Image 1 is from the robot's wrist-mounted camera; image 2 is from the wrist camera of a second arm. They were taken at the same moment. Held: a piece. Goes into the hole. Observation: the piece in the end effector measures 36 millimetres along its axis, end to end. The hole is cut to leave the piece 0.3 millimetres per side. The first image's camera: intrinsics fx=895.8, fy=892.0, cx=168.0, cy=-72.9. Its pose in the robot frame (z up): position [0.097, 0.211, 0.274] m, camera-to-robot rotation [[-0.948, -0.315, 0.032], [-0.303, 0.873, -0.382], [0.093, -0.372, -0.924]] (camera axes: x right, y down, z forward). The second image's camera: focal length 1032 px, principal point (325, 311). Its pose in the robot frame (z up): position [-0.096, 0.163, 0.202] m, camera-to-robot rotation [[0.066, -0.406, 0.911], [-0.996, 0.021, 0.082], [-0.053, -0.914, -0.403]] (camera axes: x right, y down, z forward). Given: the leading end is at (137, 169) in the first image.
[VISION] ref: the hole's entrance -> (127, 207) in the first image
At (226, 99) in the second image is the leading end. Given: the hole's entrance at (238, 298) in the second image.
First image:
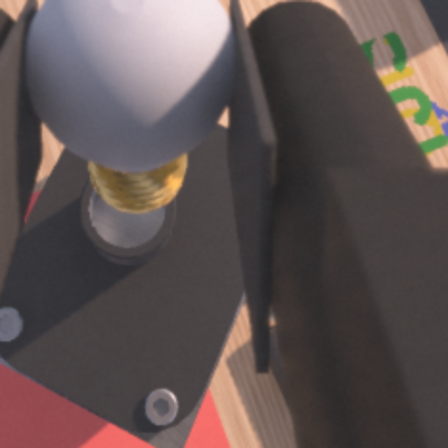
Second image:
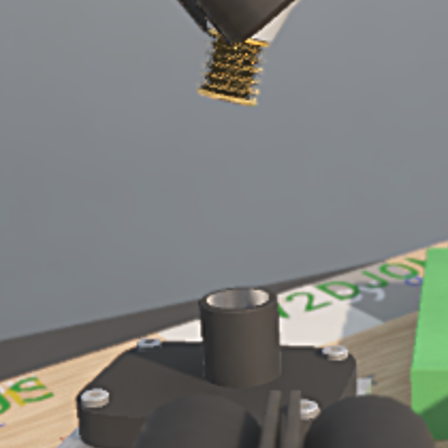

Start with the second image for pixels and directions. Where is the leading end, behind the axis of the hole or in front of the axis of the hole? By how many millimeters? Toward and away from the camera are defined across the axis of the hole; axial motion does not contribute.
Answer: 2.4 mm in front
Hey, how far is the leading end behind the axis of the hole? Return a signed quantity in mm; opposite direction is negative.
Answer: -2.4
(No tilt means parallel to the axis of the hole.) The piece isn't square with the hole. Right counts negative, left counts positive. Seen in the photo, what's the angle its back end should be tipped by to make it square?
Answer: 15.6°
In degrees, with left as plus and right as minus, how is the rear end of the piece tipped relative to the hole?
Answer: -15.6°
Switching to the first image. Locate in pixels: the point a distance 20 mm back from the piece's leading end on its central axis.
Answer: (133, 87)
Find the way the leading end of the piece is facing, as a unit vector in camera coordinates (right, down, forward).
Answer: [0.00, 0.64, 0.77]
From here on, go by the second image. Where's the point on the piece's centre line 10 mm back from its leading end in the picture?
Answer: (237, 45)
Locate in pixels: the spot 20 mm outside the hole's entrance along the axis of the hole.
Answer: (231, 201)
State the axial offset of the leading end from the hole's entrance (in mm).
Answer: 39.9
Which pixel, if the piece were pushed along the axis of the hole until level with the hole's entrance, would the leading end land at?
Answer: (239, 302)
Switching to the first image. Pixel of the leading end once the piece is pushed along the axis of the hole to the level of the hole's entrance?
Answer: (142, 208)
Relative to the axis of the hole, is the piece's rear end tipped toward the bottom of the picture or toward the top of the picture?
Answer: up
